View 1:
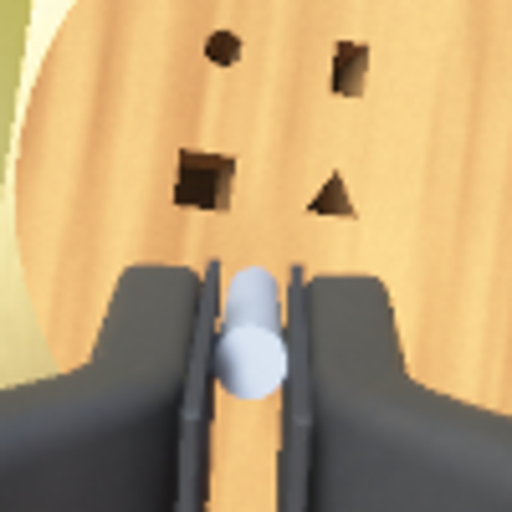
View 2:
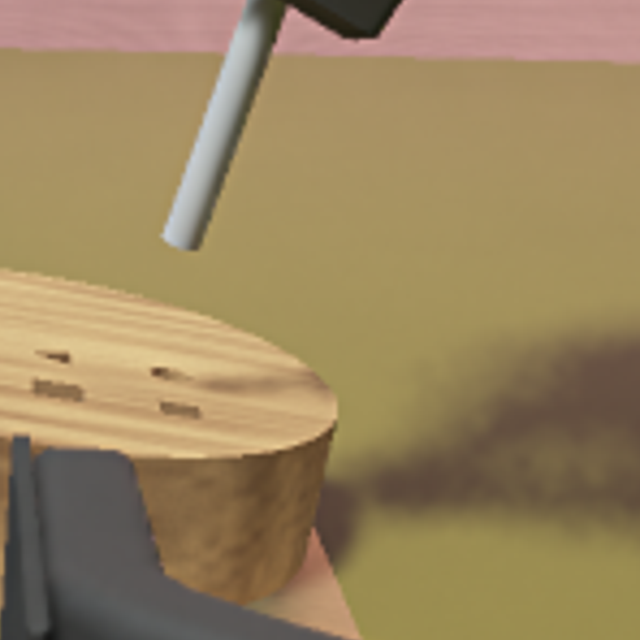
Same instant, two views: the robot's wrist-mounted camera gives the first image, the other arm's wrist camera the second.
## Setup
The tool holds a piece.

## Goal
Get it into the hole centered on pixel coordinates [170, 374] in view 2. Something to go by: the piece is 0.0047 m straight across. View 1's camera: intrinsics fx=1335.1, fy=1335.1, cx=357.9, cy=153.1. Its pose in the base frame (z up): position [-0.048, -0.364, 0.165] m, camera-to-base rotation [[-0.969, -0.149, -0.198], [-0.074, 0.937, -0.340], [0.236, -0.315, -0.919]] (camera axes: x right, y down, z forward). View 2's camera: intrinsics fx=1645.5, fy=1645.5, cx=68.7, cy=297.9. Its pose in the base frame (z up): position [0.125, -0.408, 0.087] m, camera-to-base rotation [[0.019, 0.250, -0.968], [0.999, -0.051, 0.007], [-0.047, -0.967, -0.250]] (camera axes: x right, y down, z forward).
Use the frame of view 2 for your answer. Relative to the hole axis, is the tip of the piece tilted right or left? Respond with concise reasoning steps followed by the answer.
Tip at (181, 242)
20 mm back along its center line: (237, 85)
If it were straight, that would be at (214, 75)
The difference has a component of 25.2 px right
At about 8.72 px/mm, that's 25.2 / 8.72 = 2.9 mm
Its back end leans asin(2.9 / 20) = 8° that way, so its tip points left
Final answer: left

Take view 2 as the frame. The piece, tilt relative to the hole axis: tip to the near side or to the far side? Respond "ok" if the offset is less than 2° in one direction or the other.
far side

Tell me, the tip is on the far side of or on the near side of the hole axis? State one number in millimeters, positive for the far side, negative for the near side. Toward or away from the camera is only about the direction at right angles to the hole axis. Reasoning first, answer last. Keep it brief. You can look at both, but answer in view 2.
Tip at (181, 242), hole at (170, 374)
Gap along the axis ≈ 19.2 mm
Pushed straight in, it lands at (151, 394)
Its miss has a component of 23.5 px to the near side
Scale that way ≈ 2.27 px/mm
Offset = 23.5 / 2.27 = 10.4 mm
Final answer: -10.4
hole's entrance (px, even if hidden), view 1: (316, 333)
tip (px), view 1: (253, 292)
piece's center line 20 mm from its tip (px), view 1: (252, 320)
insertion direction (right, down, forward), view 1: [-0.21, 0.10, 0.97]
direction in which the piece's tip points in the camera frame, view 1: [-0.07, -0.01, 1.00]
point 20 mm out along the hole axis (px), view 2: (201, 223)
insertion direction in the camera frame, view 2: [-0.17, 0.95, 0.24]
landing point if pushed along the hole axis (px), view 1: (229, 292)
